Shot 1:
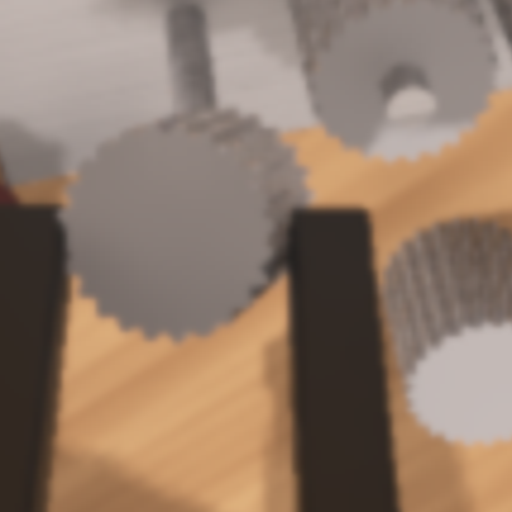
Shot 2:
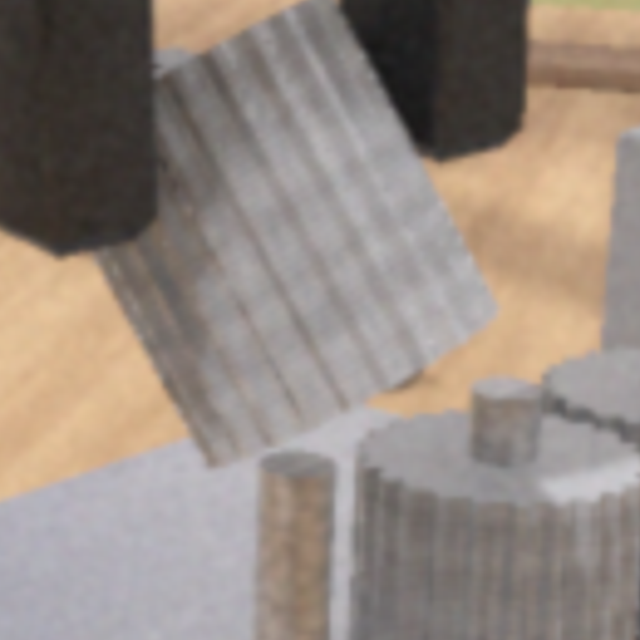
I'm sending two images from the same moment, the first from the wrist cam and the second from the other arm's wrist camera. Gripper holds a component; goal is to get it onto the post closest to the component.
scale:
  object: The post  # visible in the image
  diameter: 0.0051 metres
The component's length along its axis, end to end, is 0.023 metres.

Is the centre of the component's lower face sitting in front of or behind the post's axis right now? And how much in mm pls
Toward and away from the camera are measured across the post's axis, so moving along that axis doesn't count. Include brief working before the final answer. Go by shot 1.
Shot 1: leading end at (218, 203), post at (199, 149)
Shot 2: leading end at (352, 388), post at (297, 464)
Let g be the gap along the axis, d the offset away from shot 1's camera, and s the offset to the right in shot 1
s ≈ 1.3 mm
In shot 1 it looks 5.9 mm out along the axis: 0.56 g + 0.83 d - 0.01 s = 5.9
In shot 2 it looks 4.9 mm out along the axis: 0.94 g - 0.24 d + 0.24 s = 4.9
Solving: g = 5.7 mm, d = 3.3 mm
Final answer: behind, 3.3 mm

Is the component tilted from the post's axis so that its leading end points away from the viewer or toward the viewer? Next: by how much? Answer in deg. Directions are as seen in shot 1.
away, 30°

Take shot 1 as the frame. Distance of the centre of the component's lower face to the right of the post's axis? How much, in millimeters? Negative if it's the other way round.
1.3
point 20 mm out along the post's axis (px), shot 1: (212, 261)
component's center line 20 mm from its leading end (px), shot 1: (171, 230)
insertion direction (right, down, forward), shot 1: [-0.07, -0.59, 0.80]
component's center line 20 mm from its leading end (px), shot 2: (200, 108)
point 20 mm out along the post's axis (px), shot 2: (309, 159)
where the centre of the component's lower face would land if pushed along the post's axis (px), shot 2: (348, 473)
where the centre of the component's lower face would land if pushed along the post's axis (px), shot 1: (214, 173)

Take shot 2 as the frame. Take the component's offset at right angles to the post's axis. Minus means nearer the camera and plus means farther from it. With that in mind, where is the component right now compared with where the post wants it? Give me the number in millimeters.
-1.4 mm

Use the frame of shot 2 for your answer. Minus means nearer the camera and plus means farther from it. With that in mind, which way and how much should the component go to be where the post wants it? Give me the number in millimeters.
+1.4 mm
